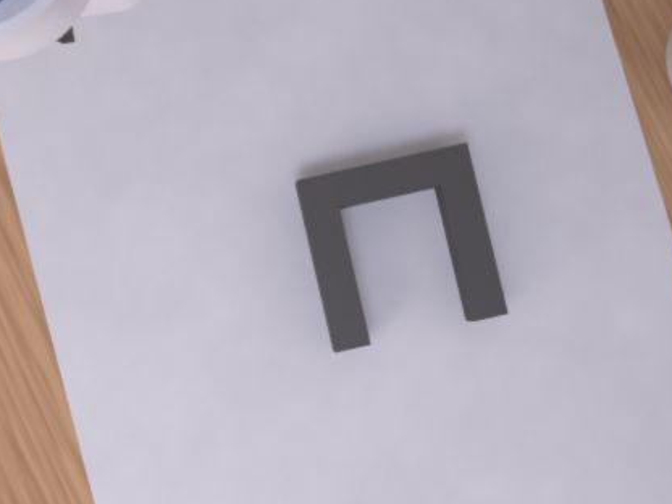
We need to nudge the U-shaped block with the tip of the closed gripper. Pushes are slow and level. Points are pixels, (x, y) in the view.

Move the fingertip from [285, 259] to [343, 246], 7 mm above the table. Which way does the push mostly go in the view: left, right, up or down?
right

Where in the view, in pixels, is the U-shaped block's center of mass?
[395, 232]

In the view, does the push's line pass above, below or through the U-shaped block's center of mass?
Through it

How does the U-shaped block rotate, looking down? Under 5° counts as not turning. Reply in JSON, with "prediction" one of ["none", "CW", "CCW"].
{"prediction": "none"}
